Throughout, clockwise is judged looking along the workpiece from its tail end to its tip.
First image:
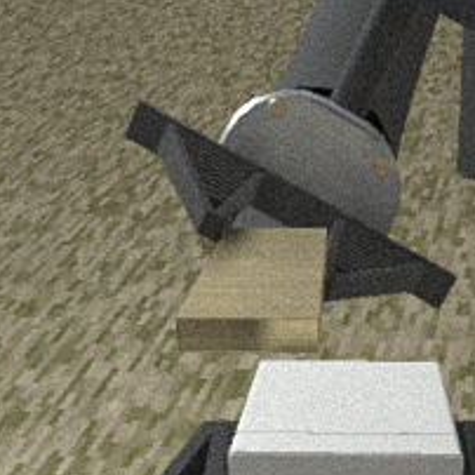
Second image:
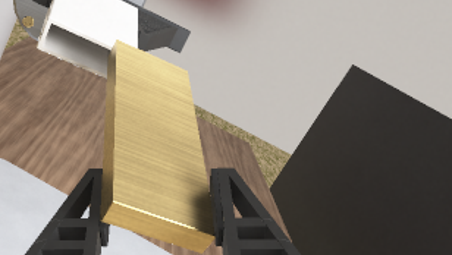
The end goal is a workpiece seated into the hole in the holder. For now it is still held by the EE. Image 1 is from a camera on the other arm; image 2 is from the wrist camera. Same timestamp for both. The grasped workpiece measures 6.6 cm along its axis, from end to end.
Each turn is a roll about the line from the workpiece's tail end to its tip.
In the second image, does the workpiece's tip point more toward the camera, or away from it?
away
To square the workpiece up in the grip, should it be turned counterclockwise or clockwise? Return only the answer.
counterclockwise
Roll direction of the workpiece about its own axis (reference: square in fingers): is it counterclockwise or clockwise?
clockwise
